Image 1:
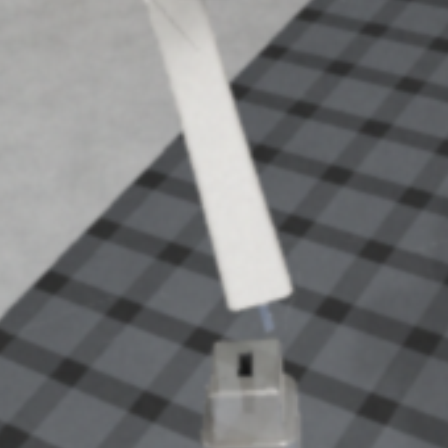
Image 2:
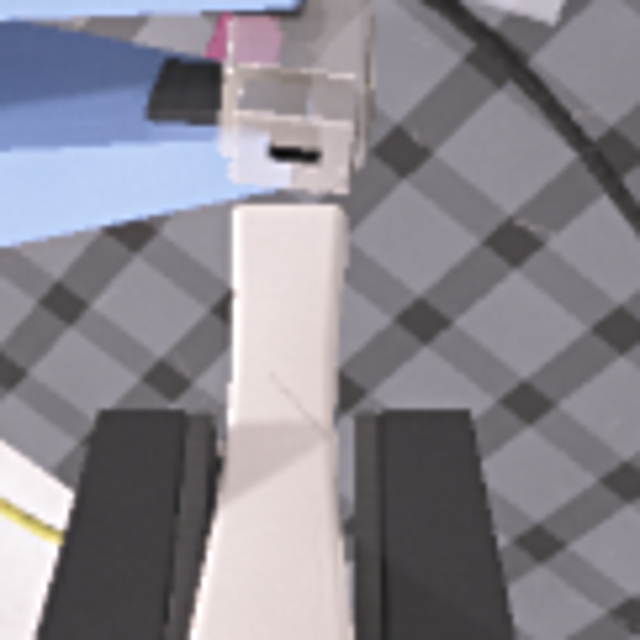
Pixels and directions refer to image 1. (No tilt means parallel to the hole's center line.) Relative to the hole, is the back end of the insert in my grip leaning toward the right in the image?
No

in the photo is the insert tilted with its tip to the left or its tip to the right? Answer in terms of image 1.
right

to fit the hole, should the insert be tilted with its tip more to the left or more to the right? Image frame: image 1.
left

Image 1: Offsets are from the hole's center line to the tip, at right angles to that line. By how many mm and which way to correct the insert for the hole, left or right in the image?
2.9 mm left

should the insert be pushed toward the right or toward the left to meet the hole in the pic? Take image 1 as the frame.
toward the left
